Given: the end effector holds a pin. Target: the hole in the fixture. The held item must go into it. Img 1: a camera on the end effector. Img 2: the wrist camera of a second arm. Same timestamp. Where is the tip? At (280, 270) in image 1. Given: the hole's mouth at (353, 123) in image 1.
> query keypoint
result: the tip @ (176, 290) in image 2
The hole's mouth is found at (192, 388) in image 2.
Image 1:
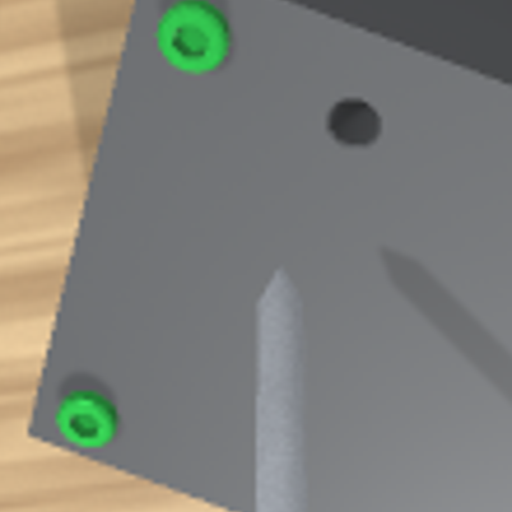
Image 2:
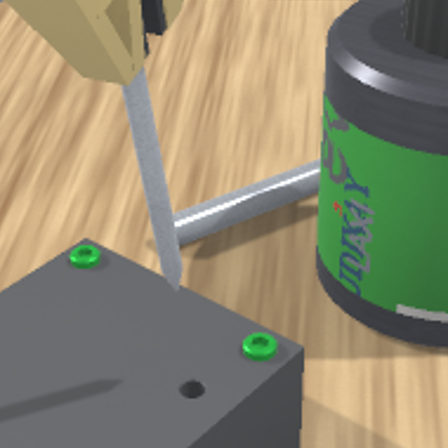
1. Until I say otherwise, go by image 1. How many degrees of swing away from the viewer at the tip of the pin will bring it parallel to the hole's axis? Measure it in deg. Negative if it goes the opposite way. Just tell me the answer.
-5

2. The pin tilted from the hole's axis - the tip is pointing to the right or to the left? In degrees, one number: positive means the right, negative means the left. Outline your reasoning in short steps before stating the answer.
Tip at (280, 270)
20 mm back along its center line: (280, 430)
If it were straight, that would be at (215, 428)
The difference has a component of 60.8 px to the right
At about 14.68 px/mm, that's 60.8 / 14.68 = 4.1 mm
Its back end leans asin(4.1 / 20) = 12° that way, so its tip points to the left
So: -12

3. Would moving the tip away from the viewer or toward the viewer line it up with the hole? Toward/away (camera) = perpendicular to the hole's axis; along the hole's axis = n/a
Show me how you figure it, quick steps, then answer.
Image 1: tip at (280, 270), hole at (353, 123)
Image 2: tip at (176, 290), hole at (192, 388)
Let g be the gap along the axis, d the offset away from image 1's camera, and s the offset to the right in image 1
s ≈ -1.0 mm
In image 1 it looks 12.2 mm out along the axis: 0.51 g + 0.86 d + 0.01 s = 12.2
In image 2 it looks 15.5 mm out along the axis: 0.73 g + 0.48 d - 0.48 s = 15.5
Solving: g = 18.4 mm, d = 3.3 mm
So: toward
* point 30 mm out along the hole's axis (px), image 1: (271, 328)
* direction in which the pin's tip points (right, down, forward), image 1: [0.00, -0.64, 0.77]
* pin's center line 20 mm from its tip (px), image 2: (157, 199)
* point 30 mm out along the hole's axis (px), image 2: (184, 239)
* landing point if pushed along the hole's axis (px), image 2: (181, 376)
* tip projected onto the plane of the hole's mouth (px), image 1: (329, 152)

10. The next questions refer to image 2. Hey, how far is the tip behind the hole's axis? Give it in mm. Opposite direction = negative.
+3.1
